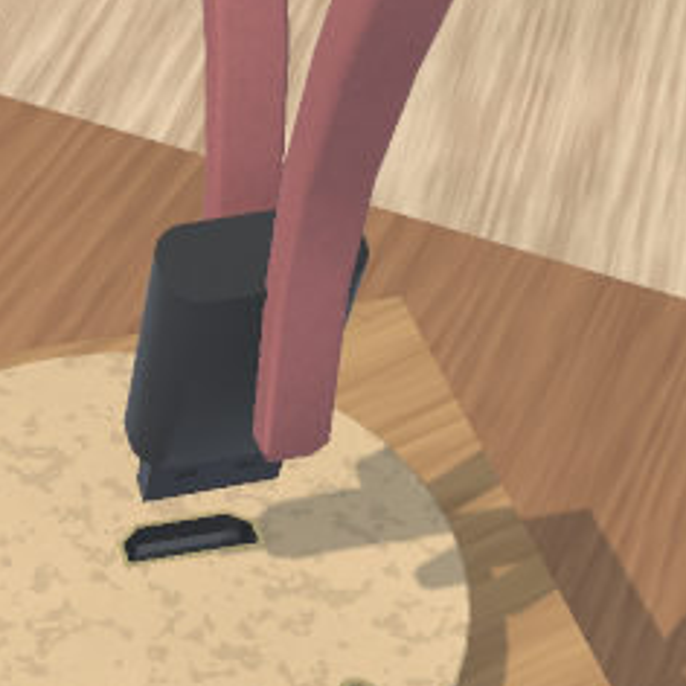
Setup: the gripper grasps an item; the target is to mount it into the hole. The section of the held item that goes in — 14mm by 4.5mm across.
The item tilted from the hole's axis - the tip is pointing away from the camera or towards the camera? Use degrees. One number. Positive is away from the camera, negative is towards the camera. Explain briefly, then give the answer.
If it were straight, the item would be seen about 46° from end-on
It's seen about 32° from end-on
Its rear end leans 46 - 32 = 14° towards the camera, so its tip points away from the camera
Answer: 14

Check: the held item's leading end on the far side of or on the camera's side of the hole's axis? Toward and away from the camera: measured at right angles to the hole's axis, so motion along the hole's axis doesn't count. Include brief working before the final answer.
Tip at (204, 472), hole at (188, 536)
Gap along the axis ≈ 14.3 mm
Pushed straight in, it lands at (195, 569)
Its miss has a component of 32.2 px towards the camera
Scale that way ≈ 6.81 px/mm
Offset = 32.2 / 6.81 = 4.7 mm
Answer: camera's side

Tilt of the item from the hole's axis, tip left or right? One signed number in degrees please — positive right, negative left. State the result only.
-5

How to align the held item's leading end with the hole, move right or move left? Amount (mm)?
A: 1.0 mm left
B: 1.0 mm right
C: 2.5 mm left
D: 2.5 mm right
A

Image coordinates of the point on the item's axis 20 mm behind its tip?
(234, 358)

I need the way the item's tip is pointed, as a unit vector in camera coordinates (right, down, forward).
[-0.08, 0.43, 0.90]

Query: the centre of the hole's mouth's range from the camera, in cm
20.3 cm

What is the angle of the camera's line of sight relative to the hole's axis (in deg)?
44

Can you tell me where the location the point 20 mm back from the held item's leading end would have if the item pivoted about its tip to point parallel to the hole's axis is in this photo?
(219, 315)
